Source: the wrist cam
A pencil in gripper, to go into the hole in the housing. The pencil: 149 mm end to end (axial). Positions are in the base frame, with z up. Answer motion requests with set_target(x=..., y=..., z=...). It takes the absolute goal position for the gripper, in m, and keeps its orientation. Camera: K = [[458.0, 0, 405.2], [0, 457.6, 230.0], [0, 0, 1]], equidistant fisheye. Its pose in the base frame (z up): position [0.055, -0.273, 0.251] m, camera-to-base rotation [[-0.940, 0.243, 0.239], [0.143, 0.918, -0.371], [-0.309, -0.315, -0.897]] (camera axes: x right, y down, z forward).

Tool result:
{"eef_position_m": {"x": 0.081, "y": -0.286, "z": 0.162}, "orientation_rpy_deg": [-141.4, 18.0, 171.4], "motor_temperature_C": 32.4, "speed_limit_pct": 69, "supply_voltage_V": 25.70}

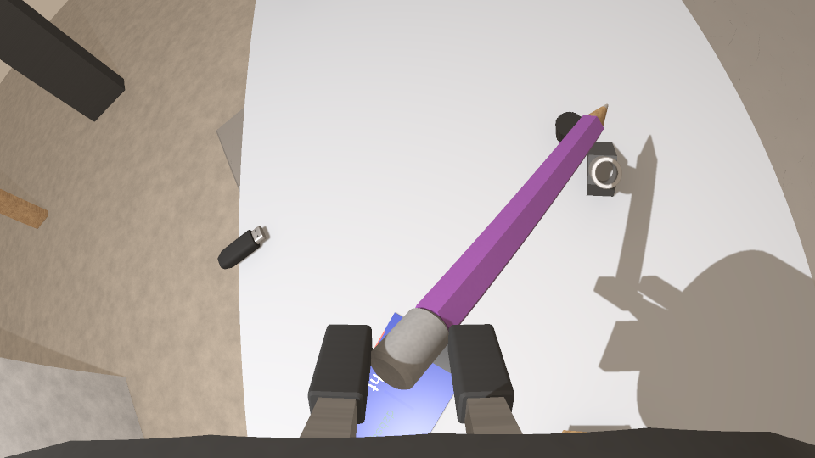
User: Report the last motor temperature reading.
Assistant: 32.4 C

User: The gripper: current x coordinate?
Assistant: 0.081 m

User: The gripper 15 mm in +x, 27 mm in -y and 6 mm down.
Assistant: set_target(x=0.096, y=-0.313, z=0.156)
